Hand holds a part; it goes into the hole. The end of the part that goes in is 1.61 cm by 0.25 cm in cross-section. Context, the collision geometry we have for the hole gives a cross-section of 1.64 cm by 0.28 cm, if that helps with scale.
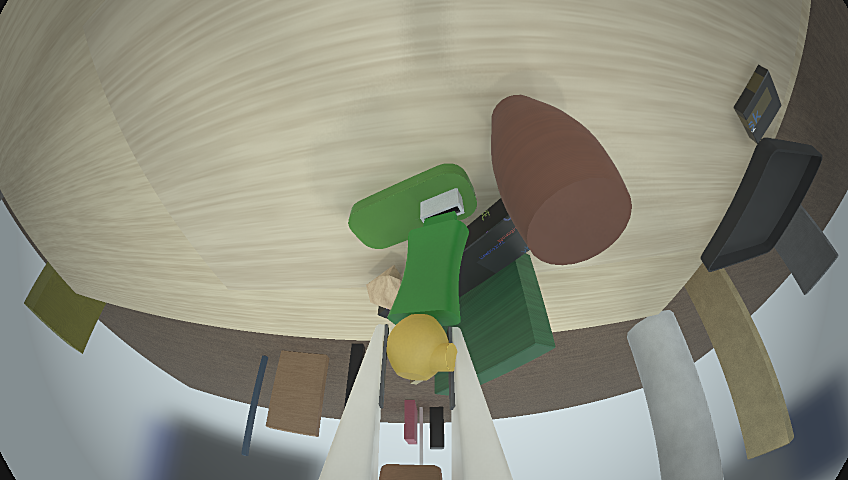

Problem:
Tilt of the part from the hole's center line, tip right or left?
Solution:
right
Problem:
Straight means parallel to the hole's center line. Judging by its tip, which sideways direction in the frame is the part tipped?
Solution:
Right
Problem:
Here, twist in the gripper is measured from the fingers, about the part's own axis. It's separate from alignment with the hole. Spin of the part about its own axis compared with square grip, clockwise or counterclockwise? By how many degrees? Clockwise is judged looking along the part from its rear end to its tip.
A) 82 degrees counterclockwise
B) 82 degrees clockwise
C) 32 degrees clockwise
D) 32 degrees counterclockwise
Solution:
D
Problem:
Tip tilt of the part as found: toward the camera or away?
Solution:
As found, the tip is tilted 4° toward the camera.
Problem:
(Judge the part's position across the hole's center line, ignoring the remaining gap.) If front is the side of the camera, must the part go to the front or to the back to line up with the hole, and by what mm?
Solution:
To the back, 2 mm.
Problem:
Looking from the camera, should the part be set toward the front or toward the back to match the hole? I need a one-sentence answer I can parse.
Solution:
It should be set toward the back.
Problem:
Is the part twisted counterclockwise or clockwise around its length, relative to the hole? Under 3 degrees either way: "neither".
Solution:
neither
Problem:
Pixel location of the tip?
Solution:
(440, 216)
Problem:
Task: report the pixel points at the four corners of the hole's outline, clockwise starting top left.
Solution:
(425, 219), (456, 207), (458, 211), (428, 223)
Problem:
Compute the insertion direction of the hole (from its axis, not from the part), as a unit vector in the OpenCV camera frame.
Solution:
[-0.01, -0.70, 0.72]
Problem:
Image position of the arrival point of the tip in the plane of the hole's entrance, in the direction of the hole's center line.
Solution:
(440, 212)
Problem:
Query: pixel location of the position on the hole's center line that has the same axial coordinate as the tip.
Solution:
(442, 219)
